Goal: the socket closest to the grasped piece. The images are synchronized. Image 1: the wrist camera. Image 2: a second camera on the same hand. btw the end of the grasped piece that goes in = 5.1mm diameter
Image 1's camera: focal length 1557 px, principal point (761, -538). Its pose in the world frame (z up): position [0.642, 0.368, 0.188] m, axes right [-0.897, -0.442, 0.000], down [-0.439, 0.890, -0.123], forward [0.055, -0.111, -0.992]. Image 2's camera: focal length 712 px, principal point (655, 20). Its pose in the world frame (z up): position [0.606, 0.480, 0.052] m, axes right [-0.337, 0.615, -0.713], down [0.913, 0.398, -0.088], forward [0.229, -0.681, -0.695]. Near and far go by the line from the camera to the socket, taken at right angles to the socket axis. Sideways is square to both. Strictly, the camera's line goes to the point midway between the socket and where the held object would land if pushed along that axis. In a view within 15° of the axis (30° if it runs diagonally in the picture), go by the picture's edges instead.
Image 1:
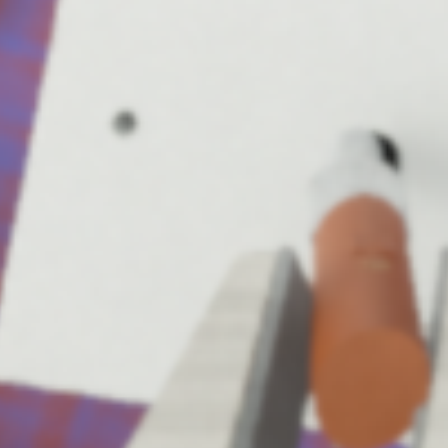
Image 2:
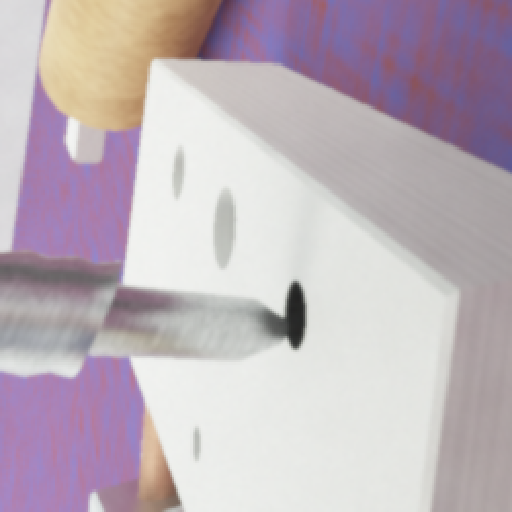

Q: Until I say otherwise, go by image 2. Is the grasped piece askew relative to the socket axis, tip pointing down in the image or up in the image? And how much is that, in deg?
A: Down, 15°
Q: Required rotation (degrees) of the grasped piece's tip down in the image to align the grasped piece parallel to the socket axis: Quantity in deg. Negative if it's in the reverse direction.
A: -15
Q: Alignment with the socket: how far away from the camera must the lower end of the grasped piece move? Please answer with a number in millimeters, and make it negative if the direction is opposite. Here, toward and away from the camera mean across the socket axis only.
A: -2.0
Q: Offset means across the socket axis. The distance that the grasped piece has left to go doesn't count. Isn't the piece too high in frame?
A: No
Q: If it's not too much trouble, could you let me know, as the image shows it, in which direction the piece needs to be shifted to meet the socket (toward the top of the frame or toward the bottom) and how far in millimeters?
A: Toward the top of the frame, 1.2 mm
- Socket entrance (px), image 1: (371, 162)
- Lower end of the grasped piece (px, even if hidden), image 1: (352, 146)
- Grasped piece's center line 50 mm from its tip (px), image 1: (370, 363)
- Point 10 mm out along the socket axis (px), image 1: (343, 197)
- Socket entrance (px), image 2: (295, 314)
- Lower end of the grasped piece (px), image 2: (282, 332)
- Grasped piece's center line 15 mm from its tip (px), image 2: (76, 316)
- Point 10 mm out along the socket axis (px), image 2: (156, 340)
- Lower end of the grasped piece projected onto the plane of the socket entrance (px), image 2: (287, 331)
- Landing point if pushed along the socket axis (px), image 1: (353, 145)
